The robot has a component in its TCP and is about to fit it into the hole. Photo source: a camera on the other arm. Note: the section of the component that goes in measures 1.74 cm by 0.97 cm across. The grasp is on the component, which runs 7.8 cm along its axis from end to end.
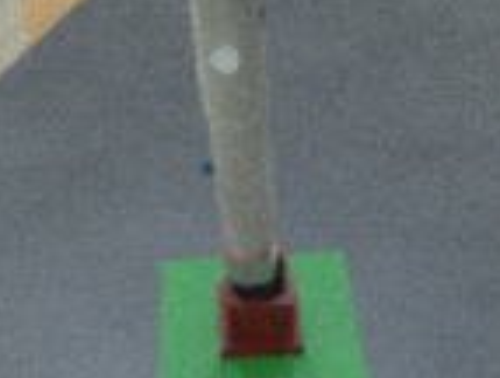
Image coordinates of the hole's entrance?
(258, 275)

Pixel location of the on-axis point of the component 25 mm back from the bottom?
(242, 162)

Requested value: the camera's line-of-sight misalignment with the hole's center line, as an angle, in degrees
54.5

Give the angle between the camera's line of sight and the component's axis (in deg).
63.2

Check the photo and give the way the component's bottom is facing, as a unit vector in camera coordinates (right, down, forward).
[0.05, 0.91, 0.42]

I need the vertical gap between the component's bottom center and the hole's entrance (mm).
3.3

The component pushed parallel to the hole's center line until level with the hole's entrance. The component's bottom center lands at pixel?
(254, 279)

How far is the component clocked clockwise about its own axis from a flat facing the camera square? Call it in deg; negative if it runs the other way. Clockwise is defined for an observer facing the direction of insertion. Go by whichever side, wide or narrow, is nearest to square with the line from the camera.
5.0

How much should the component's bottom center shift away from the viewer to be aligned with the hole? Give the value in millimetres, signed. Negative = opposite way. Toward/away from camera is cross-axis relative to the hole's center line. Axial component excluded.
1.4

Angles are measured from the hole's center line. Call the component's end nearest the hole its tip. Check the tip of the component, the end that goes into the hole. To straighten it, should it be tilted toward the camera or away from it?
Away from it

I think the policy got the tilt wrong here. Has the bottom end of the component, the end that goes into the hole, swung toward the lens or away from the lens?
toward

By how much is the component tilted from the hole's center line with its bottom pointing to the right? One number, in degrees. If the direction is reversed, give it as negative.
4.2

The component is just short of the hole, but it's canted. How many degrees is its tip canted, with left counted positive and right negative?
-4.2°

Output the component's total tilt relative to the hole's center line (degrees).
9.2
